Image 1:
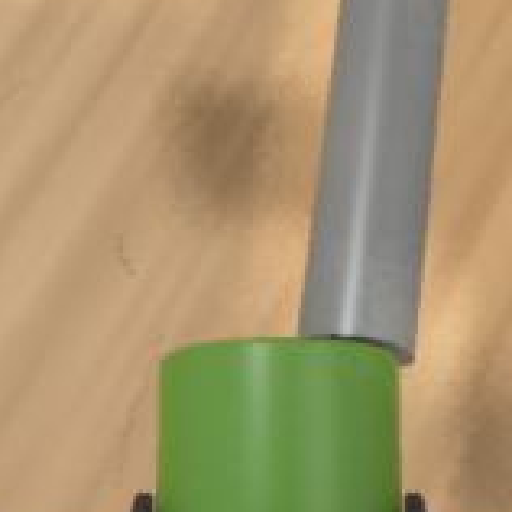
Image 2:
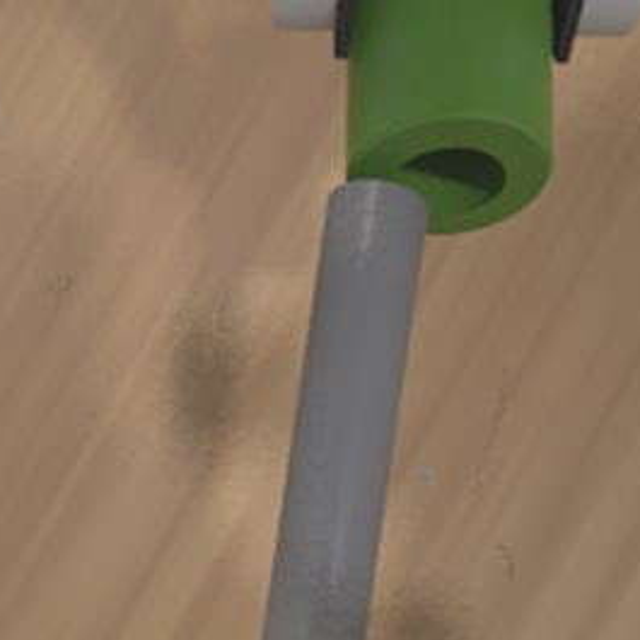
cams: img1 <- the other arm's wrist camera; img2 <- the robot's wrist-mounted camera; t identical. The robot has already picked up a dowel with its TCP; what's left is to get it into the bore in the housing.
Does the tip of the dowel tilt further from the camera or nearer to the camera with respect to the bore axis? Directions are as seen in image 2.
nearer

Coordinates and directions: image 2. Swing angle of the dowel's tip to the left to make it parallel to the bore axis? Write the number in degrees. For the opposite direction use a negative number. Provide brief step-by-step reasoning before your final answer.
Tip at (377, 207)
30 mm back along its center line: (324, 567)
If it were straight, that would be at (374, 568)
The difference has a component of 52.7 px to the left
At about 12.54 px/mm, that's 52.7 / 12.54 = 4.2 mm
Its tail end leans asin(4.2 / 30) = 8° that way, so its tip points to the right
Answer: 8

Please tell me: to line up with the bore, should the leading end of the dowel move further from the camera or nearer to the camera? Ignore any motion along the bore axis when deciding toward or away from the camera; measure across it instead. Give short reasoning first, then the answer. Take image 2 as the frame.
Image 2: tip at (377, 207), bore at (447, 183)
Image 1: tip at (354, 353), bore at (278, 359)
Let g be the gap along the axis, d the offset away from image 2's camera, and s the offset to the right in image 2
s ≈ -5.6 mm
In image 2 it looks 1.3 mm out along the axis: 0.85 g + 0.53 d + 0.02 s = 1.3
In image 1 it looks 0.4 mm out along the axis: 0.98 g - 0.17 d + 0.02 s = 0.4
Solving: g = 0.8 mm, d = 1.4 mm
Answer: nearer

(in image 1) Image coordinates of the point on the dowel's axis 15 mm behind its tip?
(376, 160)

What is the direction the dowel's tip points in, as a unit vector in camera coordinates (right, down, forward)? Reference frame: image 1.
[-0.13, 0.95, -0.29]

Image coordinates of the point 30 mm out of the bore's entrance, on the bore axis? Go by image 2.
(448, 554)

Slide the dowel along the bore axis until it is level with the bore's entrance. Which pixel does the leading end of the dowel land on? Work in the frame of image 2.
(377, 197)

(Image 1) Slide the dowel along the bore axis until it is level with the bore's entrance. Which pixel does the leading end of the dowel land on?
(354, 364)

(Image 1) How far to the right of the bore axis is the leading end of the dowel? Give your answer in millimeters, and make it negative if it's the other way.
5.3

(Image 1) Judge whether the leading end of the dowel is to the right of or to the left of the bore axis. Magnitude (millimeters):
5.3 mm right
